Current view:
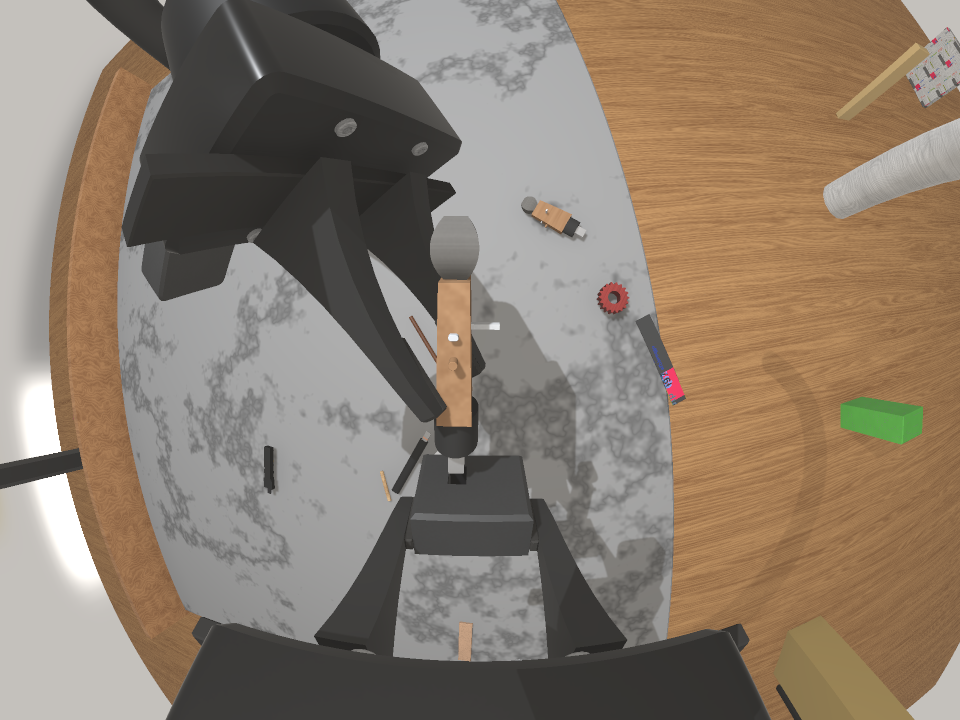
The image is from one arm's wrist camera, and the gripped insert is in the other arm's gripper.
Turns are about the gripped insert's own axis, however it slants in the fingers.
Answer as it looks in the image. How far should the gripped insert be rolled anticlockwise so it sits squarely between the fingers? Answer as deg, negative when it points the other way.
-20.6
